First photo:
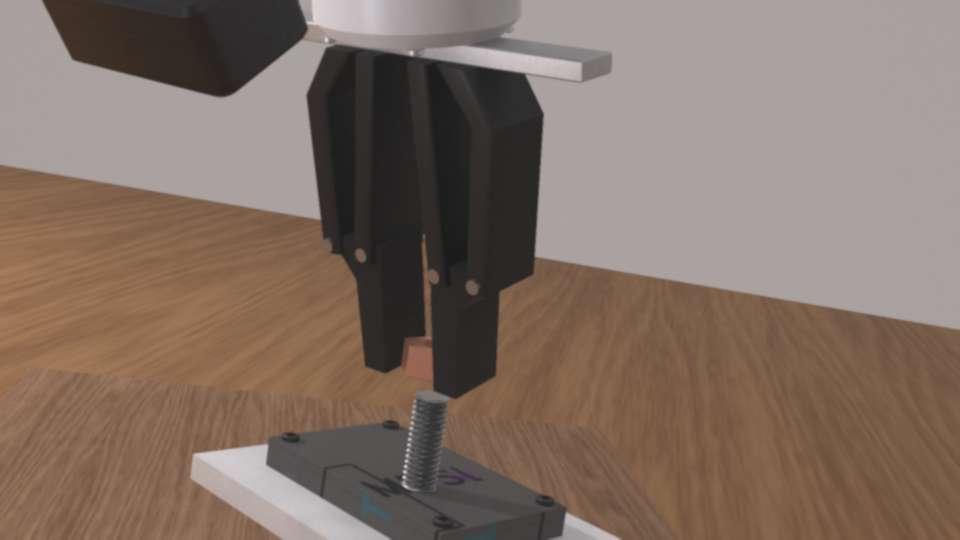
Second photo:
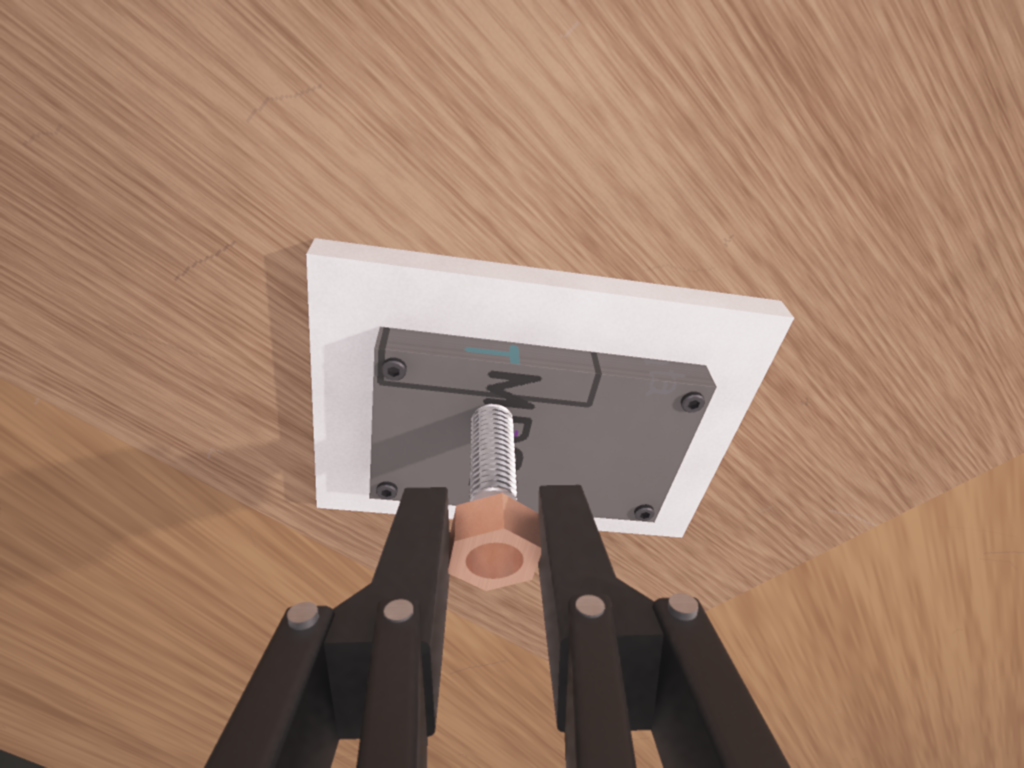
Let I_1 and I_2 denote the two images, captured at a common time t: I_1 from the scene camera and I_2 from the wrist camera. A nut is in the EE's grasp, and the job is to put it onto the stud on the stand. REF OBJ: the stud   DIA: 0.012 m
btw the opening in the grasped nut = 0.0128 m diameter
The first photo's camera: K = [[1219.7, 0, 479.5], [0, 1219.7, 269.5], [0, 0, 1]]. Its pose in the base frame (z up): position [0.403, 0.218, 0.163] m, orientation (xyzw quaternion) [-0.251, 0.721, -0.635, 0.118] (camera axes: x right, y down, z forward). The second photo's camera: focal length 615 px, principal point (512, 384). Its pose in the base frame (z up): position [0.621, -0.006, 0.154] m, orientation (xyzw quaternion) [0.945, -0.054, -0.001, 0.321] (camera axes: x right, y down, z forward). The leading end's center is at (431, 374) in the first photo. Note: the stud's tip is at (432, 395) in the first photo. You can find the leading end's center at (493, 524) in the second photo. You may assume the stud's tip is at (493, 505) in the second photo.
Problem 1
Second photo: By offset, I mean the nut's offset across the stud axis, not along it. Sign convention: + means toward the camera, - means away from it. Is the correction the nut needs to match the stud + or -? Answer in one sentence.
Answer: The correction is -.
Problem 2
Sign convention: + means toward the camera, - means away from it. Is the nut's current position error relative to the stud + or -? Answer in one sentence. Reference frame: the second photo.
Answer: The error is +.
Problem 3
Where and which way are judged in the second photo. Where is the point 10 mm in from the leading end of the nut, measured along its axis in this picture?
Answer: (494, 560)
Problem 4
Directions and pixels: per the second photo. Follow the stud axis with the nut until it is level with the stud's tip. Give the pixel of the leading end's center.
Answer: (493, 499)
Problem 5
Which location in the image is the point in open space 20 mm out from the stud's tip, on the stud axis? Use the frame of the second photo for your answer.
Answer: (493, 575)
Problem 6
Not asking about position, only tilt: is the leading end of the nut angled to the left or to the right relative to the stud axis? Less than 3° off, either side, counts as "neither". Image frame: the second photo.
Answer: neither
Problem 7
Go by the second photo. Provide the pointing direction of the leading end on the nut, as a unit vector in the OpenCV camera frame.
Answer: [-0.05, -0.61, 0.79]
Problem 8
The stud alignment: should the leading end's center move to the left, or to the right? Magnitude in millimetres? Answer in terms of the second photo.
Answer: 0.0 mm
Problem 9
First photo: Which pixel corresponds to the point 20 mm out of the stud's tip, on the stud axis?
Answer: (440, 337)
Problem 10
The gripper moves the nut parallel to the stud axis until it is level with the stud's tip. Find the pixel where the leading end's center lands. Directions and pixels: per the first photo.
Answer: (428, 396)
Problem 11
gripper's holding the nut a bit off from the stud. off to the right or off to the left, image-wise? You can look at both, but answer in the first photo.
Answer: to the left
